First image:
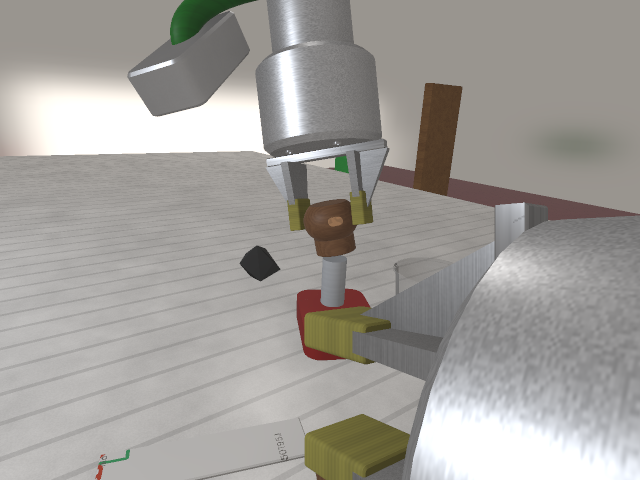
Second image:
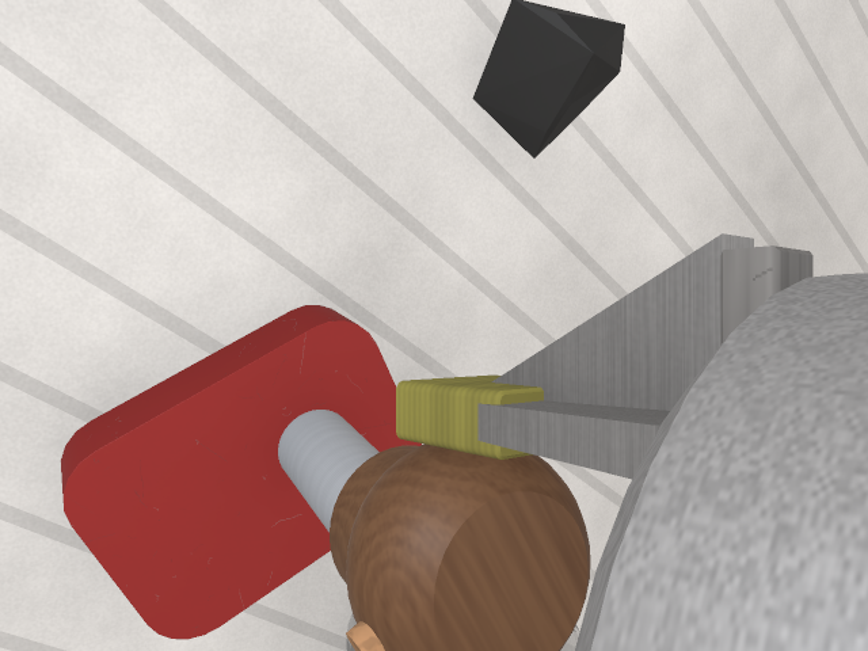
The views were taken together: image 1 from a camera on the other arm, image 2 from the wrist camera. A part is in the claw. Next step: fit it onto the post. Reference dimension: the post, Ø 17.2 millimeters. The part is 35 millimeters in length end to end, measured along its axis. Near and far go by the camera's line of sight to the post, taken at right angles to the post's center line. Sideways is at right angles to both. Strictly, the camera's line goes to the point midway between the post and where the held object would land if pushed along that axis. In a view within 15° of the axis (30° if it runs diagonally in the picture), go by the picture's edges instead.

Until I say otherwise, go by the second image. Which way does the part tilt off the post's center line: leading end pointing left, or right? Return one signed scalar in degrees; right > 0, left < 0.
-9
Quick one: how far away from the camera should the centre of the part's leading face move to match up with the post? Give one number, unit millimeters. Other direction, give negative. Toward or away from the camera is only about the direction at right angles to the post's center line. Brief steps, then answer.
The second image: leading end at (403, 523), post at (377, 515)
The first image: leading end at (336, 250), post at (334, 258)
Let g be the gap along the axis, d the offset away from the second image's camera, and s the offset to the right in the second image
s ≈ 2.4 mm
In the second image it looks 4.1 mm out along the axis: 0.61 g + 0.79 d - 0.01 s = 4.1
In the first image it looks 5.2 mm out along the axis: 0.94 g + 0.14 d + 0.31 s = 5.2
Solving: g = 4.5 mm, d = 1.8 mm
So: -1.8
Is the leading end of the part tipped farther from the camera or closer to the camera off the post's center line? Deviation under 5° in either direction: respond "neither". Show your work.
Leading end at (403, 523)
30 mm back along its center line: (496, 575)
If it were straight, that would be at (494, 622)
The difference has a component of 25.9 px closer to the camera
At about 4.96 px/mm, that's 25.9 / 4.96 = 5.2 mm
Its back end leans asin(5.2 / 30) = 10° that way, so its leading end points farther from the camera
So: Farther
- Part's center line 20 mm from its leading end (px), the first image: (331, 223)
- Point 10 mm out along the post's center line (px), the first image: (335, 244)
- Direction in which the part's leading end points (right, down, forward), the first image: [0.17, 0.96, 0.24]
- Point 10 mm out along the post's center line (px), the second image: (401, 542)
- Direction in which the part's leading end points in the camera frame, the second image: [-0.48, 0.00, 0.88]
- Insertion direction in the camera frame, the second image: [-0.47, -0.23, 0.85]
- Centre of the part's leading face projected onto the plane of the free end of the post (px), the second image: (392, 512)
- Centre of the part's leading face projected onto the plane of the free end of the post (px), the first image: (335, 256)
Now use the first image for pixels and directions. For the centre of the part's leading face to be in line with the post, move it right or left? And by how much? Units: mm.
0.7 mm left
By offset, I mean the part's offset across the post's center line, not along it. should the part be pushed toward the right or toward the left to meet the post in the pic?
toward the left
